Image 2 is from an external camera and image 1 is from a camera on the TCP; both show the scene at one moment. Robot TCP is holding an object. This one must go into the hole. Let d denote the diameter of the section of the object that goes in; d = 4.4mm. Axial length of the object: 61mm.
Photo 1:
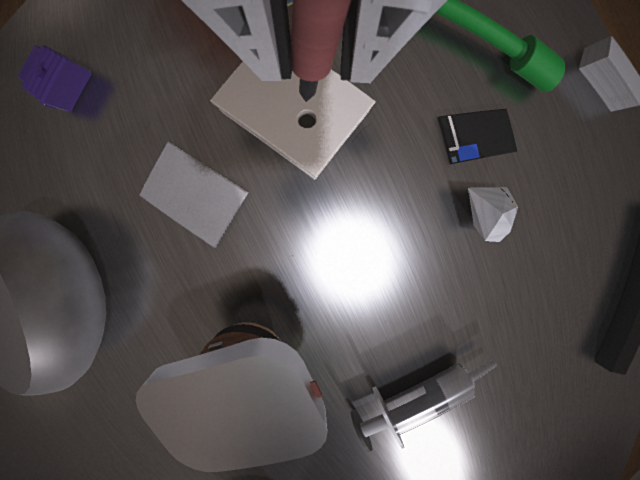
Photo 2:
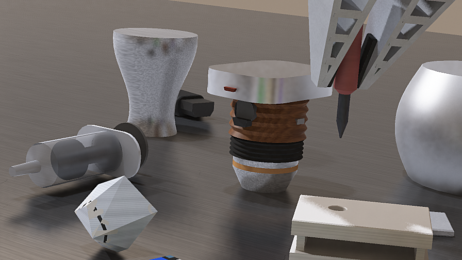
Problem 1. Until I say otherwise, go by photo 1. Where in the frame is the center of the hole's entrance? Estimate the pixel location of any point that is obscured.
(306, 119)

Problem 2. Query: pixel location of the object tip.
(306, 100)

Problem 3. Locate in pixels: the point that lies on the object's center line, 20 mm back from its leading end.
(311, 63)

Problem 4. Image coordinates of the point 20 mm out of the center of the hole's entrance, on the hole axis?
(306, 101)

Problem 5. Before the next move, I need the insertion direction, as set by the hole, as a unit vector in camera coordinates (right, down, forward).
[-0.04, -0.13, 0.99]

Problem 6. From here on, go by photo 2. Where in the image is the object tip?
(340, 137)

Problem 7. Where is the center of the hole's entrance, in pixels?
(337, 208)

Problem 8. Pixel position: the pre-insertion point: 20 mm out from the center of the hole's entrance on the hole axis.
(342, 157)

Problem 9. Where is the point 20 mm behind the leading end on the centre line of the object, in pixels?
(345, 87)

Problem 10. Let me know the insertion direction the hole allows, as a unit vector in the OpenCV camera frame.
[-0.06, 0.98, 0.20]

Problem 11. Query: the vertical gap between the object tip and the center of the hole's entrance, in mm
27.0

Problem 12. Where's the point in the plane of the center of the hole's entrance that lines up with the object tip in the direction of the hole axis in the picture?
(334, 206)

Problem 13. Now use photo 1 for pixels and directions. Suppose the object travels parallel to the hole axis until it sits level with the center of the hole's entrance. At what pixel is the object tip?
(306, 124)

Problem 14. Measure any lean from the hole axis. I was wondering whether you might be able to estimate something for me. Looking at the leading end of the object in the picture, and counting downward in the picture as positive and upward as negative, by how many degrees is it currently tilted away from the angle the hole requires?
+6°

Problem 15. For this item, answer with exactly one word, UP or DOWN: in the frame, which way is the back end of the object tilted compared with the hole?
UP

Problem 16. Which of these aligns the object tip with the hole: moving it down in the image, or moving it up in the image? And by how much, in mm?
2.1 mm up

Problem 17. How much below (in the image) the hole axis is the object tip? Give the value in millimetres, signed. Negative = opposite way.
2.1

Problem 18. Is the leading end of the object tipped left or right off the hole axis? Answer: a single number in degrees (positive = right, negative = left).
-4

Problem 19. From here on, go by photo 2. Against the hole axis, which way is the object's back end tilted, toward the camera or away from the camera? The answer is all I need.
Toward

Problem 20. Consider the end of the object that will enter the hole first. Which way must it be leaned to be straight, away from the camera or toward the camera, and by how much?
Toward the camera, 7°

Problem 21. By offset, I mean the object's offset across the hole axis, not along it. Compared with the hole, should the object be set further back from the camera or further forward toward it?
Further forward

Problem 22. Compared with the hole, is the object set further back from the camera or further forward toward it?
Further back

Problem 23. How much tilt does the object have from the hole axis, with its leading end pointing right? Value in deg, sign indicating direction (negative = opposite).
0

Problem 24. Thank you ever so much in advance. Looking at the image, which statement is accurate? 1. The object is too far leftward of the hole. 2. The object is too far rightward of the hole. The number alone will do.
1

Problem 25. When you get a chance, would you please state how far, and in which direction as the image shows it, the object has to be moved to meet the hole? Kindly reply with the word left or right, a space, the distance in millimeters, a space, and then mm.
right 1.2 mm
